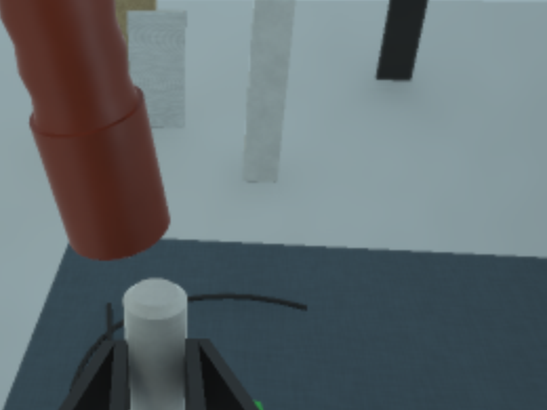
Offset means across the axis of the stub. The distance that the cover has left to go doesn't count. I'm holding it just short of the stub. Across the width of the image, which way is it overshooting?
To the left.
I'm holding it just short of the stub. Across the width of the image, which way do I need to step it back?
To the right.
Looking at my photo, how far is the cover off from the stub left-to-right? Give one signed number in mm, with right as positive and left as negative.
-4 mm
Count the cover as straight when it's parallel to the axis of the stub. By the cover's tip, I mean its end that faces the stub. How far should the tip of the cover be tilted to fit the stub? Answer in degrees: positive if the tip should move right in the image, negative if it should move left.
-9.9°
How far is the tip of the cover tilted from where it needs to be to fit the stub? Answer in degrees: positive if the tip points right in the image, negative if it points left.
+9.9°
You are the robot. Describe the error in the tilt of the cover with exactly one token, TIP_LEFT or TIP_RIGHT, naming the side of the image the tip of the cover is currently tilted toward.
TIP_RIGHT
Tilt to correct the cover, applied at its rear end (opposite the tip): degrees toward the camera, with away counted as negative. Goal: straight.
-4.9°
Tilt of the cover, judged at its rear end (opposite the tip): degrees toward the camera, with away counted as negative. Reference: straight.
4.9°
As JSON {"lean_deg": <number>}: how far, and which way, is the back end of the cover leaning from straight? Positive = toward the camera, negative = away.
{"lean_deg": 4.9}
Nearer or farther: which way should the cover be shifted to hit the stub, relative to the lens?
Farther
